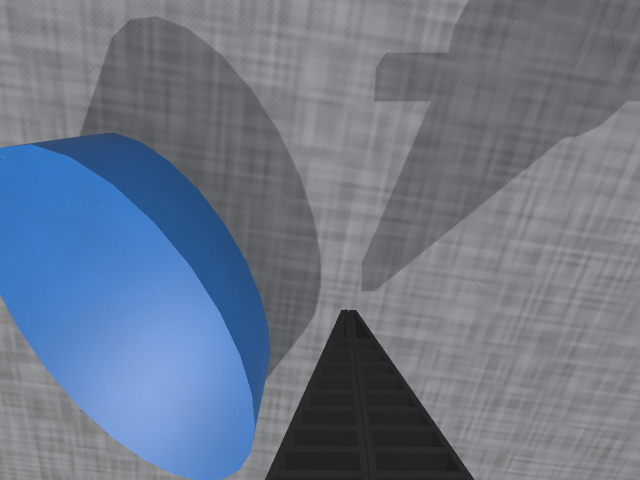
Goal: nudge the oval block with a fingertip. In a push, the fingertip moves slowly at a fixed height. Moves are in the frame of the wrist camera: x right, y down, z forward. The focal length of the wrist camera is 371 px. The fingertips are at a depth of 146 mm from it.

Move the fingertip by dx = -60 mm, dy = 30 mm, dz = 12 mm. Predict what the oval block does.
It slides, and turns clockwise by about 30° (seen from above).

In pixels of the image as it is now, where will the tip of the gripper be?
[204, 388]
